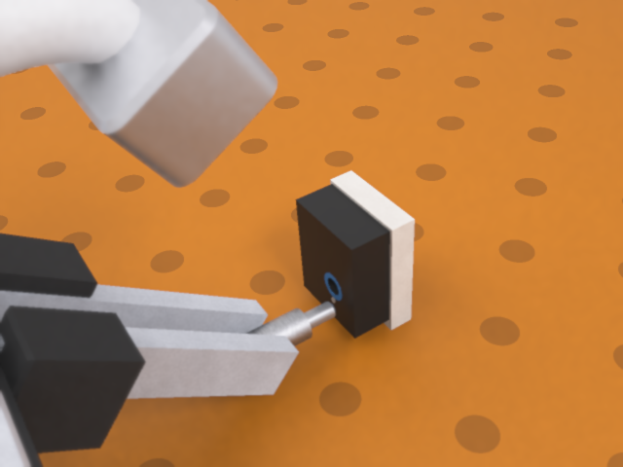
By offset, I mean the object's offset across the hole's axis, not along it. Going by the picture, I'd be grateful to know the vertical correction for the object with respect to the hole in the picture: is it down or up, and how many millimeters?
Up, 6.0 mm
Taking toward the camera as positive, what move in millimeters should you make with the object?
1.9 mm
